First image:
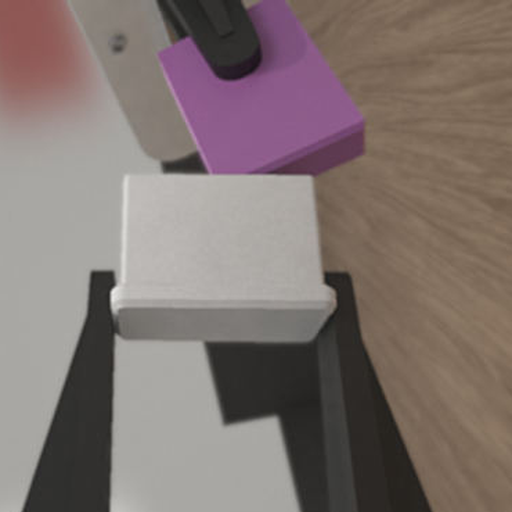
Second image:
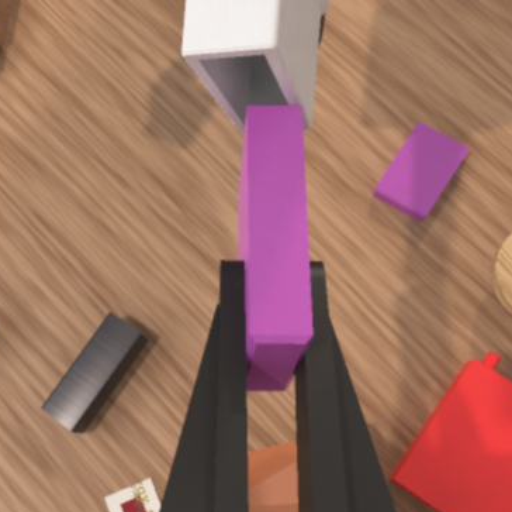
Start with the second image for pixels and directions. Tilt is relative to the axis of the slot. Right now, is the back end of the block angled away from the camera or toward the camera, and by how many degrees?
Toward the camera, 19 degrees
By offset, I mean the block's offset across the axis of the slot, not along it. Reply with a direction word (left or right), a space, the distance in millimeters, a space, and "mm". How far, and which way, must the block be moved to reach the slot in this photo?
left 2.9 mm
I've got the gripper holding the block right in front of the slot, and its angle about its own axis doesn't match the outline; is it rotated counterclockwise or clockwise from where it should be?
It's rotated 17° clockwise from where it should be.
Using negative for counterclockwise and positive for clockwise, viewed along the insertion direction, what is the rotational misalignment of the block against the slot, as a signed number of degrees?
+17°
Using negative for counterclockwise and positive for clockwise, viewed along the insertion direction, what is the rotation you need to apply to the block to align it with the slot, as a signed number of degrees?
-17°
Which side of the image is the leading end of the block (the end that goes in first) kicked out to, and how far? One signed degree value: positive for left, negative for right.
5°
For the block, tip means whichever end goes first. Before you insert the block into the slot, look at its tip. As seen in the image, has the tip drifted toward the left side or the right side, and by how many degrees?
The left side, 5 degrees
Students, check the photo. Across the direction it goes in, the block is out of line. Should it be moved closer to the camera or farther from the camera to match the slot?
Closer
